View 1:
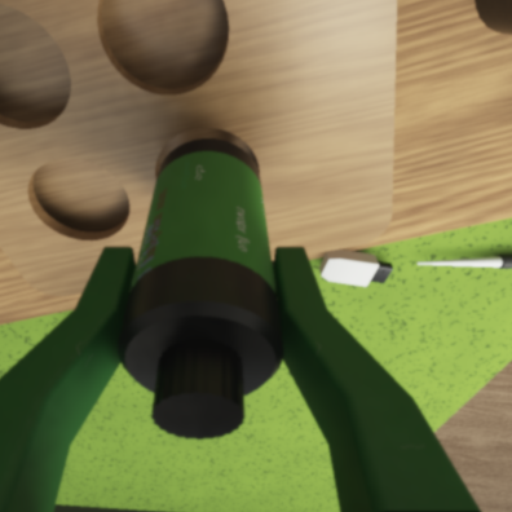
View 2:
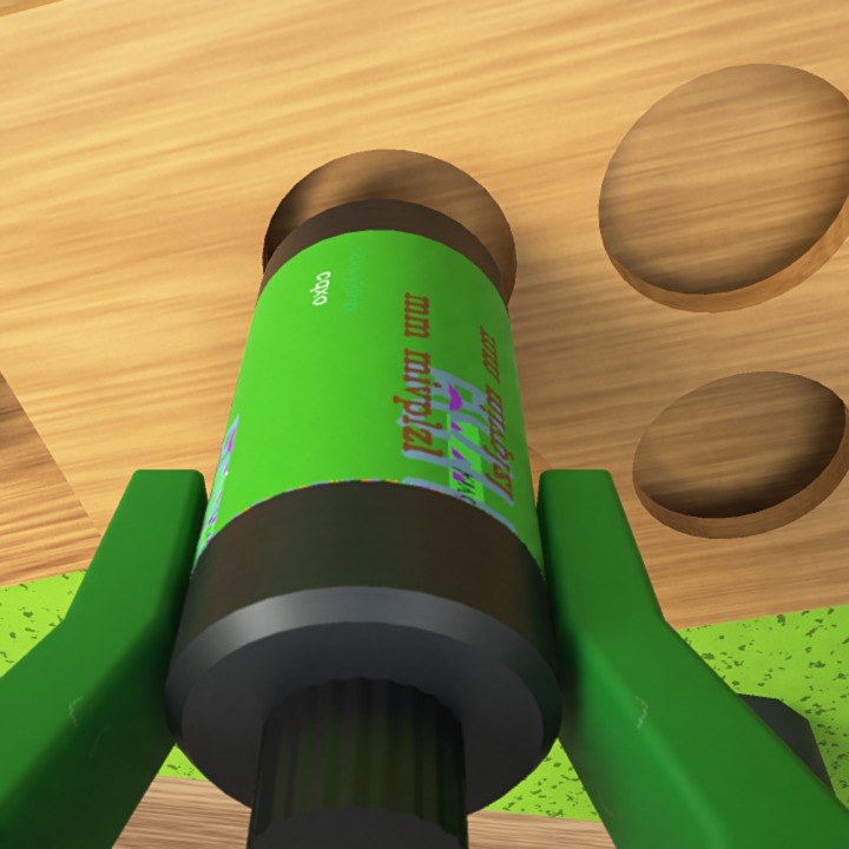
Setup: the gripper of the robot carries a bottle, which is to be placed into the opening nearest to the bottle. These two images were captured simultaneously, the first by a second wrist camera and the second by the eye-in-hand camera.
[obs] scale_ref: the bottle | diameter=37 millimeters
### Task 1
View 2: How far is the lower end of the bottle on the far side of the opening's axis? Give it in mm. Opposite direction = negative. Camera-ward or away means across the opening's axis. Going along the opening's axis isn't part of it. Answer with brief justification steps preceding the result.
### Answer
View 2: leading end at (383, 306), opening at (389, 270)
View 1: leading end at (209, 182), opening at (207, 176)
Let g be the gap along the axis, d the offset away from view 2's camera, and s the offset to the right in view 2
s ≈ -0.7 mm
In view 2 it looks 5.3 mm out along the axis: 0.49 g + 0.87 d = 5.3
In view 1 it looks 2.2 mm out along the axis: 0.52 g - 0.85 d + 0.01 s = 2.2
Solving: g = 7.4 mm, d = 1.9 mm
Final answer: 1.9
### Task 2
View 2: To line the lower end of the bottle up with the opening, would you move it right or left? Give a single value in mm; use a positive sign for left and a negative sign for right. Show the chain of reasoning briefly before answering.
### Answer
Leading end at (383, 306), opening at (389, 270)
Gap along the axis ≈ 7.4 mm
Pushed straight in, it lands at (384, 281)
Its miss has a component of 4.5 px left
Scale that way ≈ 6.4 px/mm
Offset = 4.5 / 6.4 = 0.7 mm
Final answer: -0.7
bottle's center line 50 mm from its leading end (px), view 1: (204, 282)
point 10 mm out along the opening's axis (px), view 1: (206, 191)
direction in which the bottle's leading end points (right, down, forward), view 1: [0.00, -0.62, 0.78]
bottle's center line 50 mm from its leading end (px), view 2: (372, 543)
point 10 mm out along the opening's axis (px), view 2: (388, 304)
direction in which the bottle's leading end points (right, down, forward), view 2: [0.00, -0.63, 0.78]
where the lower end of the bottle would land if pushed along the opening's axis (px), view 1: (209, 172)
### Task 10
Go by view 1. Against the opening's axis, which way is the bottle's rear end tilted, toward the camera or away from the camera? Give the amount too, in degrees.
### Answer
0°
